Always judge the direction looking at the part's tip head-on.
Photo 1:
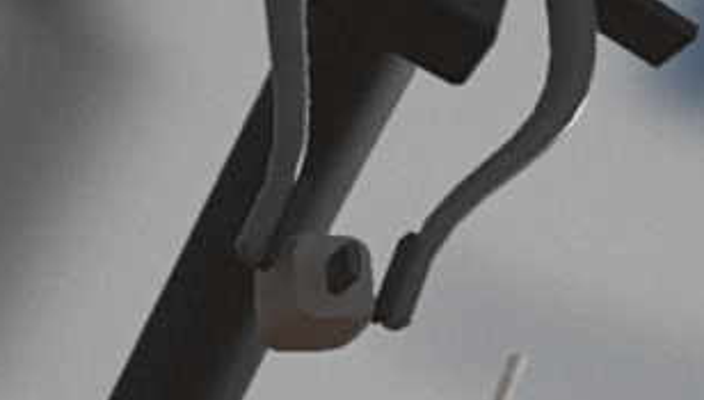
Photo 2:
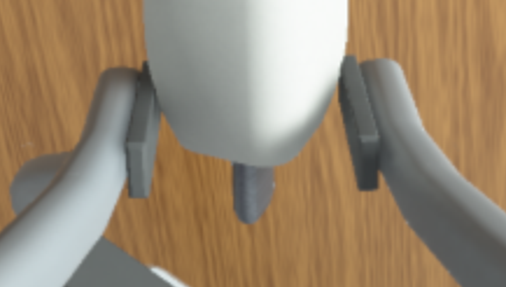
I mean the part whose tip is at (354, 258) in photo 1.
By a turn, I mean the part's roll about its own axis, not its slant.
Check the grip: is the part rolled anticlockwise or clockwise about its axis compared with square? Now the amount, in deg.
anticlockwise, 26°
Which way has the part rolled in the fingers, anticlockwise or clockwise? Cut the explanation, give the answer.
anticlockwise
